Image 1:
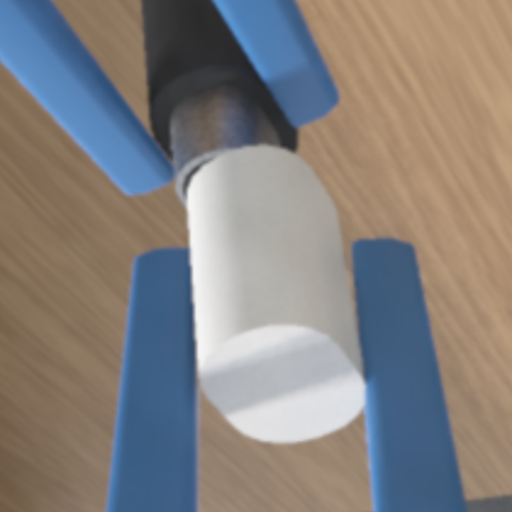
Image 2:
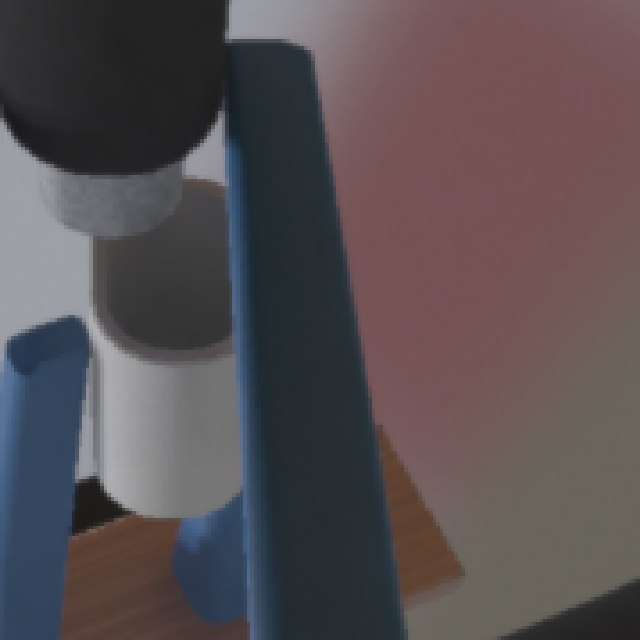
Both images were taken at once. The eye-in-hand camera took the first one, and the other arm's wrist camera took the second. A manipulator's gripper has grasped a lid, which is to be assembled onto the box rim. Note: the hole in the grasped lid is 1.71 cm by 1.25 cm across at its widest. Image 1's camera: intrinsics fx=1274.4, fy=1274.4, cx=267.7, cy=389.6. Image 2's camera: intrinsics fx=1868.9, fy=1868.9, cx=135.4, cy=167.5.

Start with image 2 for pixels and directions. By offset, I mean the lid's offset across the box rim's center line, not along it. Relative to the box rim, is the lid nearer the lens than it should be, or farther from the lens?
Nearer
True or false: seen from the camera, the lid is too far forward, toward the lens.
True
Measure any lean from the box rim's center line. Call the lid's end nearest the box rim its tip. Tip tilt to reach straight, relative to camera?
3° toward the camera.
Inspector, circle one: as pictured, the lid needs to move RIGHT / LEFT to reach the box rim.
Left
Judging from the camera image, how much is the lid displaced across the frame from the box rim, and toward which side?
6 mm toward the right
